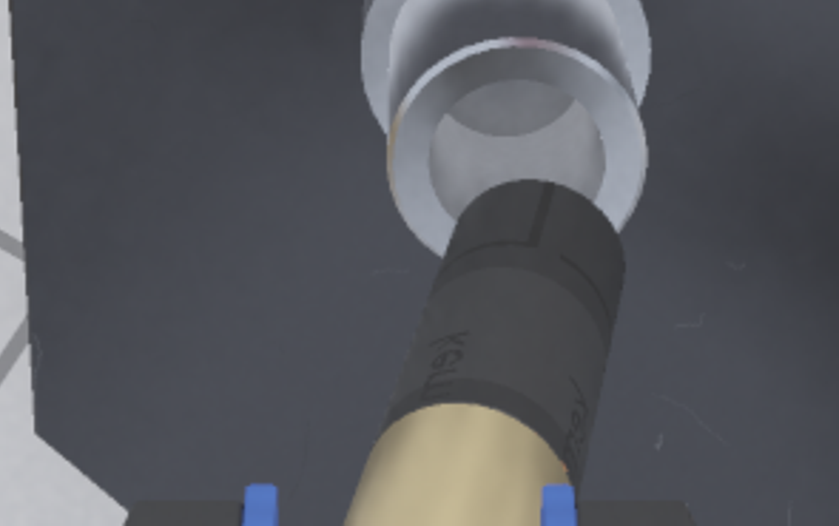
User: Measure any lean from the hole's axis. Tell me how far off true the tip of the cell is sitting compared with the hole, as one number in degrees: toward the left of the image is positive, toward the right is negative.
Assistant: -11°
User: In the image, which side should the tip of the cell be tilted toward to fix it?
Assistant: Left
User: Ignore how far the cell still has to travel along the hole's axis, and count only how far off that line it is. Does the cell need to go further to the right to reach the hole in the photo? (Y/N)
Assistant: N
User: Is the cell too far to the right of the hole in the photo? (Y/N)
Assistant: Y
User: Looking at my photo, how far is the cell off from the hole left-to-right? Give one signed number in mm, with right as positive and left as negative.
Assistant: +1 mm
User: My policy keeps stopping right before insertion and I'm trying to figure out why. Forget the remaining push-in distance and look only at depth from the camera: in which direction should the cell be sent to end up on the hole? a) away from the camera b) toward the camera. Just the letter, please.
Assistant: b
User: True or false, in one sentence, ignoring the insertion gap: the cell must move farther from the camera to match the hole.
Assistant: False, it must not move farther from the camera.
